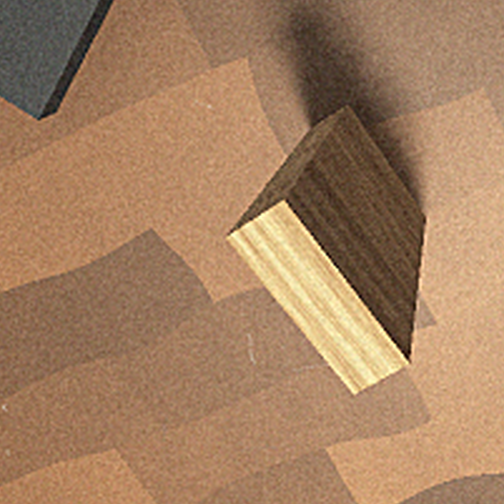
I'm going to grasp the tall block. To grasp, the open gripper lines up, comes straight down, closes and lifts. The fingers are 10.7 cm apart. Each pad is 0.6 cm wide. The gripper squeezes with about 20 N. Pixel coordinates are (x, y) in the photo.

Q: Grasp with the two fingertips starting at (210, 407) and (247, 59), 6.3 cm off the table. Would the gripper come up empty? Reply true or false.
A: true
